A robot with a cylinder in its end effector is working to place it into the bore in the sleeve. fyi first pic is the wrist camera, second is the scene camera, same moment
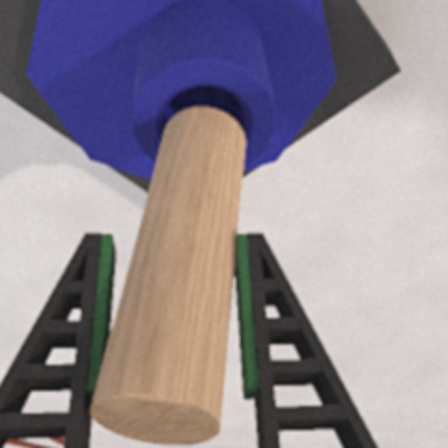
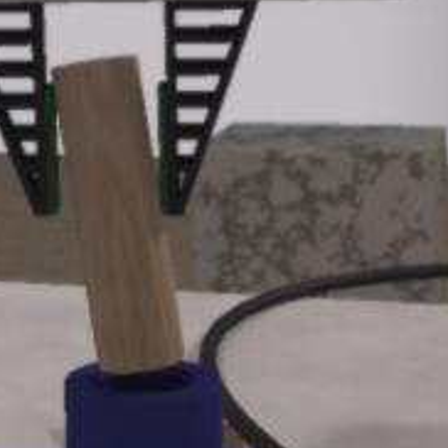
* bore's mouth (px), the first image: (204, 126)
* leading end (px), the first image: (204, 142)
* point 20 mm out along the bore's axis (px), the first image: (207, 190)
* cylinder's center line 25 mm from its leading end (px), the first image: (189, 227)
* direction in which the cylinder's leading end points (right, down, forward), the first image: [0.09, -0.75, 0.65]
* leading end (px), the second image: (141, 360)
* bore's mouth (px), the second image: (142, 377)
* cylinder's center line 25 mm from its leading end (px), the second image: (122, 237)
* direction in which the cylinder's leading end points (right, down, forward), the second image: [0.16, 0.99, 0.03]
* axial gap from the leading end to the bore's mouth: 0.4 cm
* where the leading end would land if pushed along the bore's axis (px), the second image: (142, 379)
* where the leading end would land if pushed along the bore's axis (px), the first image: (203, 130)
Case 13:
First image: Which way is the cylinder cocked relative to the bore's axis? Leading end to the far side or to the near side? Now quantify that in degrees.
1 degree to the far side
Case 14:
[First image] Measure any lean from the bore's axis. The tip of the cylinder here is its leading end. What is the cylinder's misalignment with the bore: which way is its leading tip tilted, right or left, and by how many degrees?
Right, 8 degrees
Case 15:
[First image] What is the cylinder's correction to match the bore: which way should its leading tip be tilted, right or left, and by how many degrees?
Left, 8 degrees
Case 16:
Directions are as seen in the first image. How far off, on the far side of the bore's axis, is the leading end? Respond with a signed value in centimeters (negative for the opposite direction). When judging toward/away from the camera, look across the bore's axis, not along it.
0.1
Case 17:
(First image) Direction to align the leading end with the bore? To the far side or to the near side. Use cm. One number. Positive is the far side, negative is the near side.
-0.1
